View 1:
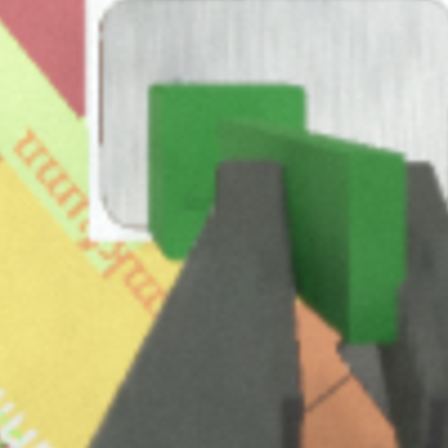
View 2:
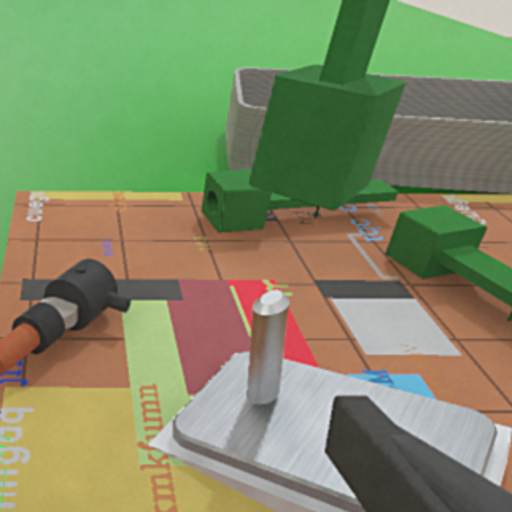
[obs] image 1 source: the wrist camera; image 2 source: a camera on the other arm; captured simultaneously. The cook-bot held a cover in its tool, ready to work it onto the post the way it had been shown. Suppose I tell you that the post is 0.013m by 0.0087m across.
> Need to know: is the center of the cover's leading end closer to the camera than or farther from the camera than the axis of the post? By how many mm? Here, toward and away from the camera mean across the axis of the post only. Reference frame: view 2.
closer, 4.4 mm
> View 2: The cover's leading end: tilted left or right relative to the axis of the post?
left
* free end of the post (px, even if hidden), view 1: [175, 124]
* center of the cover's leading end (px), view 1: [211, 160]
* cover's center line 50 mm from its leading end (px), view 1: [275, 194]
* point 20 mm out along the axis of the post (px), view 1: [169, 138]
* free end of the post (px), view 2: [271, 297]
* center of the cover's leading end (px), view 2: [309, 185]
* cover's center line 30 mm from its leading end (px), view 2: [355, 36]
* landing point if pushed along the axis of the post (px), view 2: [295, 306]
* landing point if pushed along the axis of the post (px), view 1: [215, 135]
